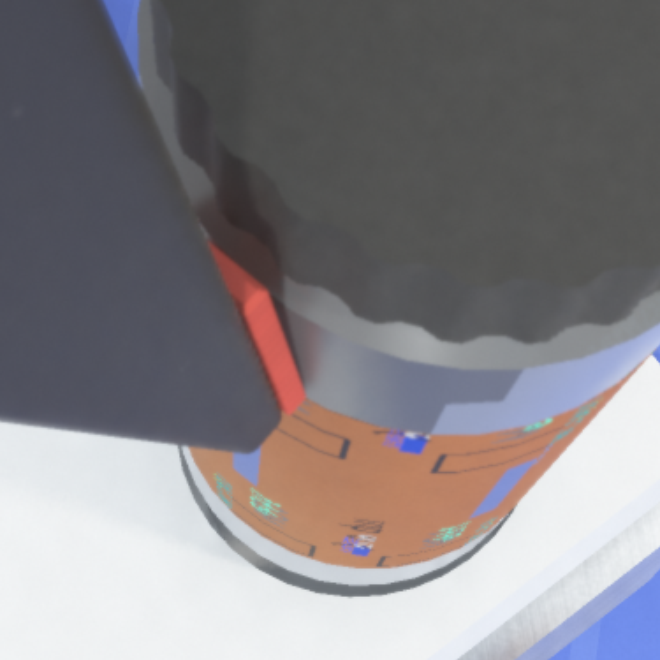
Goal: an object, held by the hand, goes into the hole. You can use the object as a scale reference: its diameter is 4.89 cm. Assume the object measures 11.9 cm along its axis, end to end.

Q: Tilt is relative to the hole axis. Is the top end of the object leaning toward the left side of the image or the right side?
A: Right side
